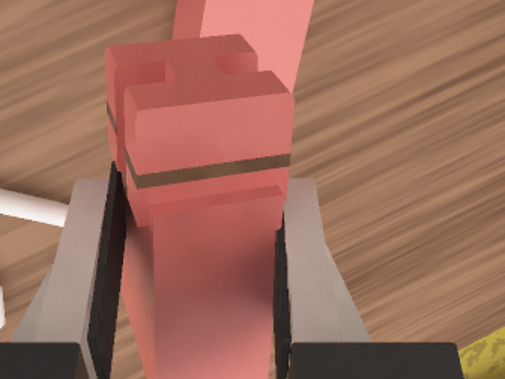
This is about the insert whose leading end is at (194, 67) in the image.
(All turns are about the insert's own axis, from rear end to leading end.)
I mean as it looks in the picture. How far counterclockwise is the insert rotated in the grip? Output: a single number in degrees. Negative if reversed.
18

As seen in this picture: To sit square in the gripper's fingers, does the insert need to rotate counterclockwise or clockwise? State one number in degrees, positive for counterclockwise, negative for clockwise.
-18
